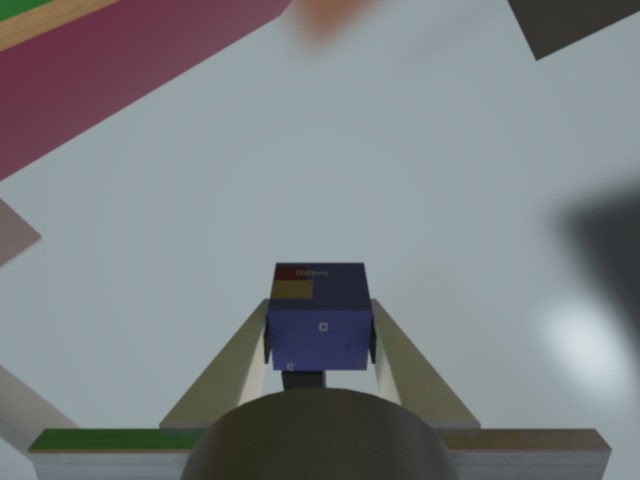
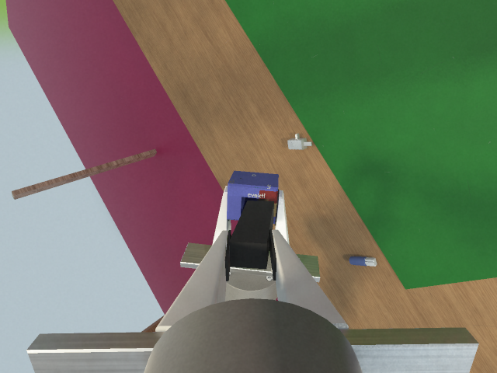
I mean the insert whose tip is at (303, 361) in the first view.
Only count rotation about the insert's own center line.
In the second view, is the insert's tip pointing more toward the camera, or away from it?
Away
